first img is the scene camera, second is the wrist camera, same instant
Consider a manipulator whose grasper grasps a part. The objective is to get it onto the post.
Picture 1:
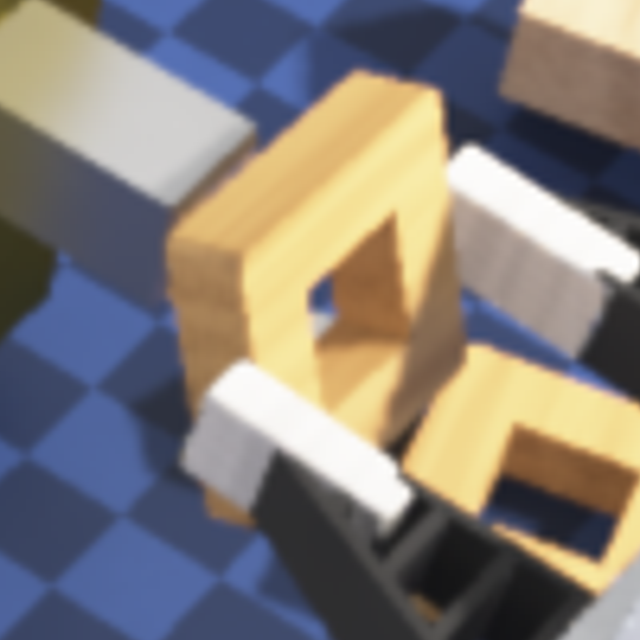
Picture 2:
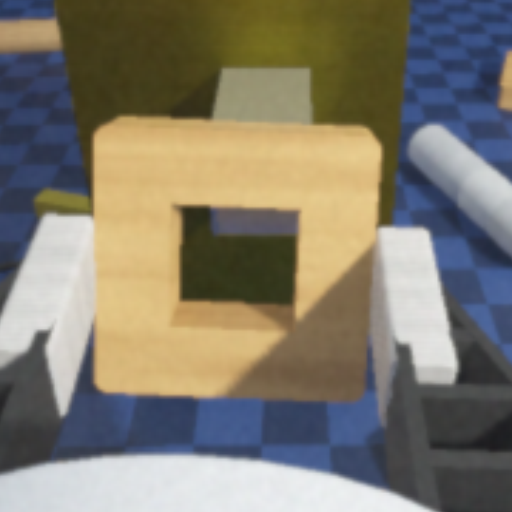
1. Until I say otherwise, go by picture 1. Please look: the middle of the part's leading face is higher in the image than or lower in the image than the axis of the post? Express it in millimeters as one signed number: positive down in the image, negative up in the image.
3.6
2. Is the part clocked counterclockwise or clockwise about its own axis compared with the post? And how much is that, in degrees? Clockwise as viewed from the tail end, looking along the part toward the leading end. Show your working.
Across its leading end, its midline runs from (262,151) to (303,431)
Matched to the post, that would run from (257,155) to (307,427)
So it's rolled about 3° clockwise
Answer: Clockwise, 3°
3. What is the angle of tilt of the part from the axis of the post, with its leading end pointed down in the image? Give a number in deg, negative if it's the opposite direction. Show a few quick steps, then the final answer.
Leading end at (283,294)
10 mm back along its center line: (343,310)
If it were straight, that would be at (342,330)
The difference has a component of 17.2 px up in the image
At about 7.2 px/mm, that's 17.2 / 7.2 = 2.4 mm
Its tail end leans asin(2.4 / 10) = 14° that way, so its leading end points down in the image
Answer: 14
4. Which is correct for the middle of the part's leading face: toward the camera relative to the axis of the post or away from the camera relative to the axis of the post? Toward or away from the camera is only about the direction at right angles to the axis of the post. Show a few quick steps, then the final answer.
Picture 1: leading end at (283,294), post at (212,222)
Picture 2: leading end at (238,247), post at (260,197)
Let g be the gap along the axis, d the offset away from picture 1's camera, and s the offset downward in picture 1
s ≈ 3.6 mm
In picture 1 it looks 13.9 mm out along the axis: 0.95 g + 0.3 d = 13.9
In picture 2 it looks -3.5 mm across the axis (right is positive): 0.71 d - 0.7 s = -3.5
Solving: g = 15.1 mm, d = -1.4 mm
Answer: Toward
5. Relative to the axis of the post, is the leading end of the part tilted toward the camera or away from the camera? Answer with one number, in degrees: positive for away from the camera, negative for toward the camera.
16
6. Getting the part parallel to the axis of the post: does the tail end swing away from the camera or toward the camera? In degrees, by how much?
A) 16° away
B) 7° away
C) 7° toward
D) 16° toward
A
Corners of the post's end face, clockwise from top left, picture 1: (184,213), (257,144), (238,230), (166,299)
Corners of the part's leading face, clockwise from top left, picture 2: (111,116), (373,127), (357,371), (111,360)
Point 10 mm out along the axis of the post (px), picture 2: (258,226)
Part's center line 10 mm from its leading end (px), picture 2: (234,264)
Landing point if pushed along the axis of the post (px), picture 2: (243,202)
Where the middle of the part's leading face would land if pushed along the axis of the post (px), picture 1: (196,242)
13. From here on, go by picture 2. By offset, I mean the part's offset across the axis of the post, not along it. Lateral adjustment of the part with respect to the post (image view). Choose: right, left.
Right
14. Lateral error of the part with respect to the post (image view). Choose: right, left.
Left
